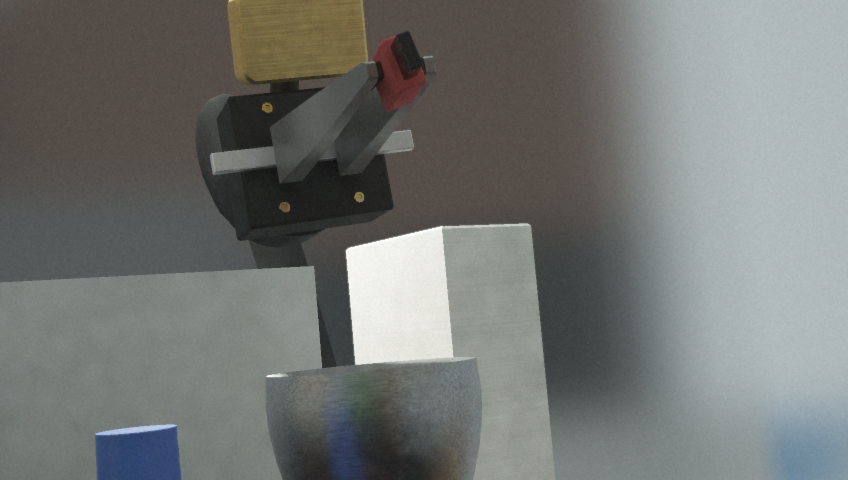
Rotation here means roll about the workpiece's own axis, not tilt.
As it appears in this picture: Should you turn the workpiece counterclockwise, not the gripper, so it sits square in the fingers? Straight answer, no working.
no
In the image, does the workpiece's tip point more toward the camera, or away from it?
toward
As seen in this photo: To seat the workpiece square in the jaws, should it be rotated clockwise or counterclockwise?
clockwise
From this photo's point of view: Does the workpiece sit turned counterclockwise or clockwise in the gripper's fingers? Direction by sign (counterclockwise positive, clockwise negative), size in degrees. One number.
12
